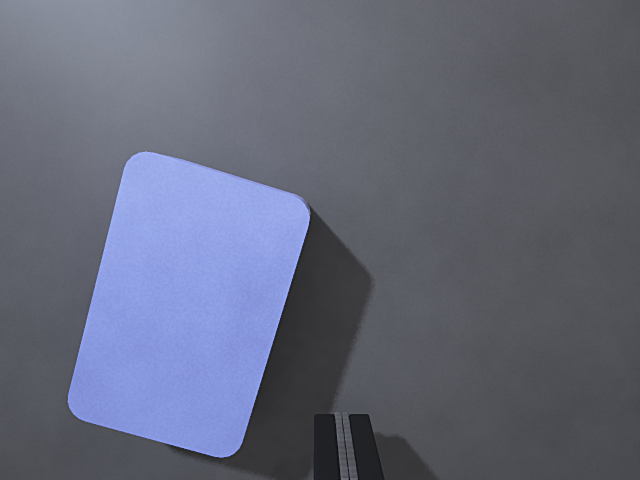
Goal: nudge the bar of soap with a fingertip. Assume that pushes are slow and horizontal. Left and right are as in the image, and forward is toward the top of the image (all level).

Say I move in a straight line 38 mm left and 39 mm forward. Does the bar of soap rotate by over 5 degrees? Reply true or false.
false

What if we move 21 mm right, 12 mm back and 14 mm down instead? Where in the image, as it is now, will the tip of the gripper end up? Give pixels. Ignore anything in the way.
[391, 444]

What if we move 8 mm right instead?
[364, 437]

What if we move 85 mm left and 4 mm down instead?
[104, 433]
